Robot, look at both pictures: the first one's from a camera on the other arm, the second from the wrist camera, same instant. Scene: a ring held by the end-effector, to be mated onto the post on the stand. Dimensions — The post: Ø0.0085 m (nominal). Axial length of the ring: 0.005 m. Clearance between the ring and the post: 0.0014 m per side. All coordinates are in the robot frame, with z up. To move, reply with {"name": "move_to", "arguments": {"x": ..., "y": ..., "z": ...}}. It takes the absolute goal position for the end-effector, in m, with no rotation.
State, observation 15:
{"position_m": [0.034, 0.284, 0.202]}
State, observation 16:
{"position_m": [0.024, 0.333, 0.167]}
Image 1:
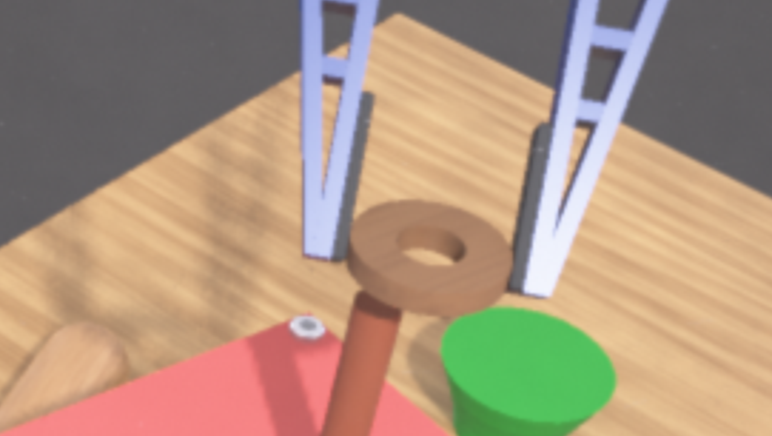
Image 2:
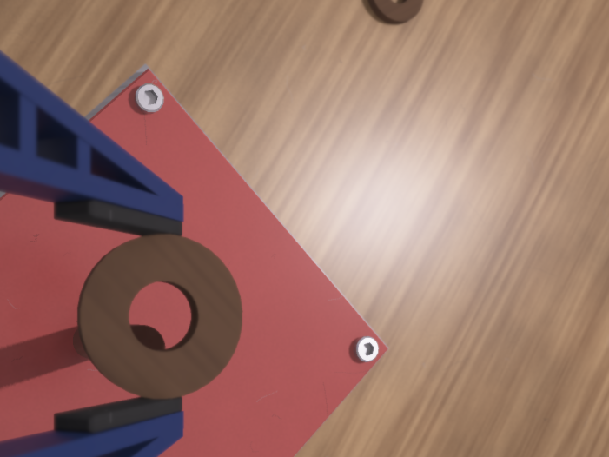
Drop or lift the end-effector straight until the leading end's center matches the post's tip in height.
{"name": "move_to", "arguments": {"x": 0.024, "y": 0.333, "z": 0.158}}
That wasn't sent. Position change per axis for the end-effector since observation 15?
[-0.010, 0.049, -0.035]
